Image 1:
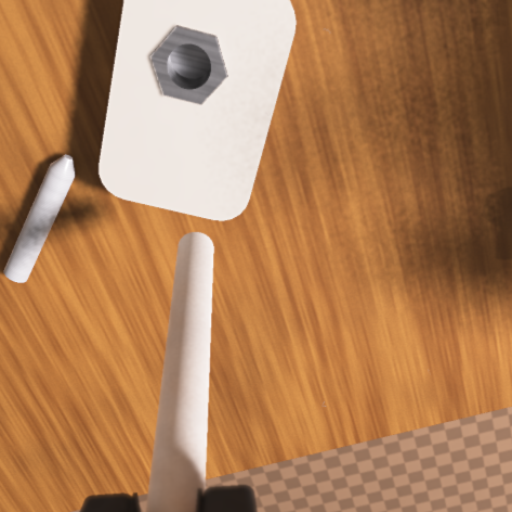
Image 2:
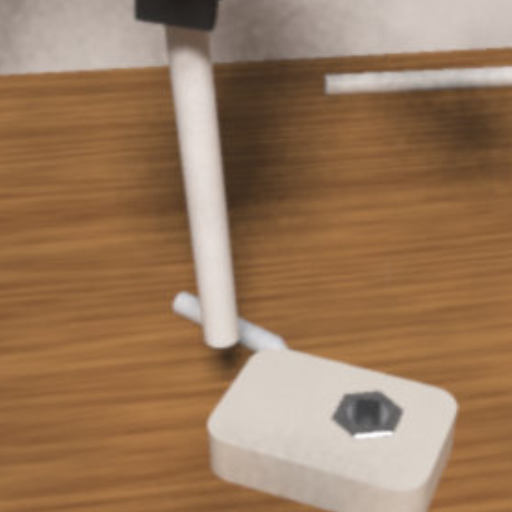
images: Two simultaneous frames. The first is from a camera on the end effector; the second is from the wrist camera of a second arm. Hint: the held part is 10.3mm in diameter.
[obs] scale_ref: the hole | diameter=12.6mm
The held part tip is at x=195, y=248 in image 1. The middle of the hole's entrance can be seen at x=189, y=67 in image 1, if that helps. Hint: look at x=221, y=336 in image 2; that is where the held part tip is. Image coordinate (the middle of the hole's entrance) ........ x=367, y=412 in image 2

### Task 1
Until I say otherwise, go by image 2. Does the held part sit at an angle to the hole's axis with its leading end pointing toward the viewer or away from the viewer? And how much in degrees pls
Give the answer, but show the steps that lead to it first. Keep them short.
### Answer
Leading end at x=221, y=336
50 mm back along its center line: x=205, y=190
If it were straight, that would be at x=213, y=189
The difference has a component of 0.4 px toward the viewer
At about 1.96 px/mm, that's 0.4 / 1.96 = 0.2 mm
Its back end leans asin(0.2 / 50) = 0° that way
Final answer: 0 degrees
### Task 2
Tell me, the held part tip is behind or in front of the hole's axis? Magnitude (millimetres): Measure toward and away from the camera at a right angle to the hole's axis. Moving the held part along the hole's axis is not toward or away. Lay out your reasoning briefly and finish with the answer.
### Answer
Image 2: leading end at x=221, y=336, hole at x=367, y=412
Image 1: leading end at x=195, y=248, hole at x=189, y=67
Let g be the gap along the axis, d the offset away from image 2's camera, and s the offset to the right in image 2
s ≈ -43.9 mm
In image 2 it looks 20.1 mm out along the axis: 0.73 g + 0.68 d + 0.06 s = 20.1
In image 1 it looks 14.0 mm across the axis (right is positive): -0.91 d - 0.41 s = 14.0
Solving: g = 27.0 mm, d = 4.4 mm
Final answer: 4.4 mm behind
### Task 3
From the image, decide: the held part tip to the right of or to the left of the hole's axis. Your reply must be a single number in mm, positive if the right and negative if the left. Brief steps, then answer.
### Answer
Leading end at x=221, y=336, hole at x=367, y=412
Gap along the axis ≈ 26.8 mm
Pushed straight in, it lands at x=225, y=403
Its miss has a component of 142.0 px to the left
Scale that way ≈ 3.23 px/mm
Offset = 142.0 / 3.23 = 44.0 mm
Final answer: -44.0
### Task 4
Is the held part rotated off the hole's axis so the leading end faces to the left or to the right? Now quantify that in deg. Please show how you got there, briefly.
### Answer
Leading end at x=221, y=336
50 mm back along its center line: x=205, y=190
If it were straight, that would be at x=213, y=189
The difference has a component of 8.0 px to the left
At about 3.81 px/mm, that's 8.0 / 3.81 = 2.1 mm
Its back end leans asin(2.1 / 50) = 2° that way, so its leading end points to the right
Final answer: 2 degrees right
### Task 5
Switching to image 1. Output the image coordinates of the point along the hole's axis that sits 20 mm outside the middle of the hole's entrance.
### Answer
x=184, y=84
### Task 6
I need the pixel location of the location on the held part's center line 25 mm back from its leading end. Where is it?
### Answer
x=192, y=294
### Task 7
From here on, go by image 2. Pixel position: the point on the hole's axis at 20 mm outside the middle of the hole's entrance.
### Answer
x=370, y=363
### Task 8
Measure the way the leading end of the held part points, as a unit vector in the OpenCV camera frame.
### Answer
[0.00, 0.78, 0.63]
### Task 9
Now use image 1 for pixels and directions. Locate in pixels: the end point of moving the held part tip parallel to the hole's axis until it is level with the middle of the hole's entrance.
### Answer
x=199, y=210
